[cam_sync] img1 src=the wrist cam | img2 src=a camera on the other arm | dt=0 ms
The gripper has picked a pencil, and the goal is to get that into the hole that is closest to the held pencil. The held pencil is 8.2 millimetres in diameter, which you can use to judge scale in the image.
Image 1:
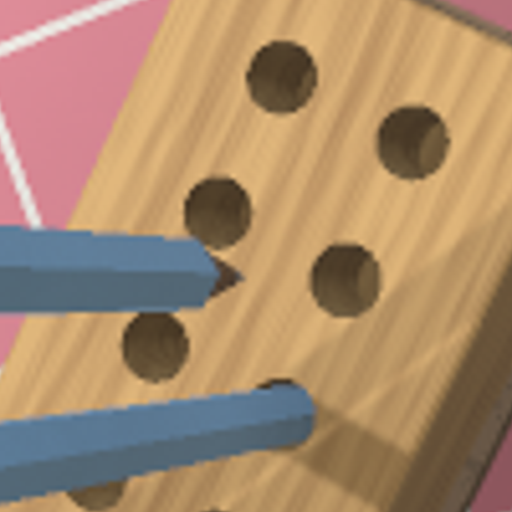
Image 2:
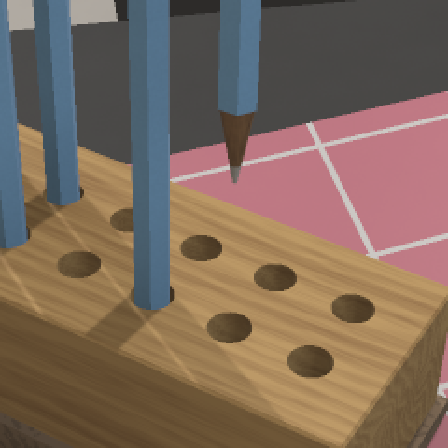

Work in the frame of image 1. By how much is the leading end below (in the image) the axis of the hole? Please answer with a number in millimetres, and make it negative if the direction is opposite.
0.0
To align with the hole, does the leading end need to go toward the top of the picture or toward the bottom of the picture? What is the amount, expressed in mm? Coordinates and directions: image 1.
0.0 mm
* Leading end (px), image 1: [241, 277]
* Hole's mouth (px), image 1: [345, 280]
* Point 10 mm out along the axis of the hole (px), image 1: [321, 279]
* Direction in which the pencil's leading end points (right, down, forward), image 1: [0.32, 0.00, 0.95]
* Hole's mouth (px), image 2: [229, 327]
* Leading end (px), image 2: [234, 182]
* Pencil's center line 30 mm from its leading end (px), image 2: [239, 45]
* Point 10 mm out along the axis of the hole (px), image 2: [230, 290]
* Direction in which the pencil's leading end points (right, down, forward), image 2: [-0.08, 0.83, 0.56]
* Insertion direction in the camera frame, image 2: [-0.08, 0.83, 0.56]
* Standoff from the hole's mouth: 36.7 mm
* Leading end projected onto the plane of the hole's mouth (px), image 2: [229, 325]
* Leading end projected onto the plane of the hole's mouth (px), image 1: [340, 280]
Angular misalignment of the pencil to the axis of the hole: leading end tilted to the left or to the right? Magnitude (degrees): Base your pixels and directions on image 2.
0 deg
